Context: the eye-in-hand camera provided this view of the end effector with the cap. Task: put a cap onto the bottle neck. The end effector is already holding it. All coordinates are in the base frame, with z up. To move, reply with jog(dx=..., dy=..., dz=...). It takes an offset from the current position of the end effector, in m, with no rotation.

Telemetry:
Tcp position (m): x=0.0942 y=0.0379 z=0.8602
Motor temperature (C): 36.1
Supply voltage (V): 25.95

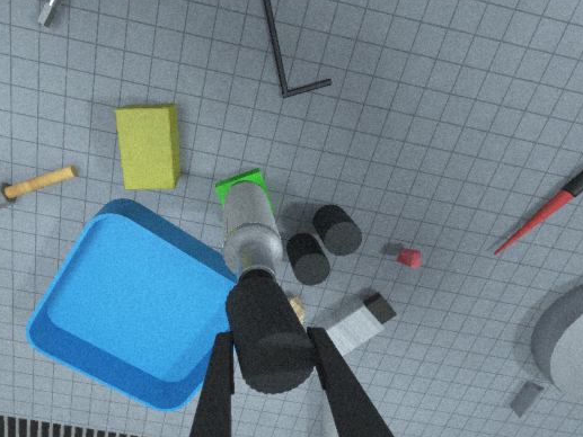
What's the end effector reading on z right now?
0.8602 m

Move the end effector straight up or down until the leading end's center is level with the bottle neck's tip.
jog(dx=0.0000, dy=0.0000, dz=-0.0060)
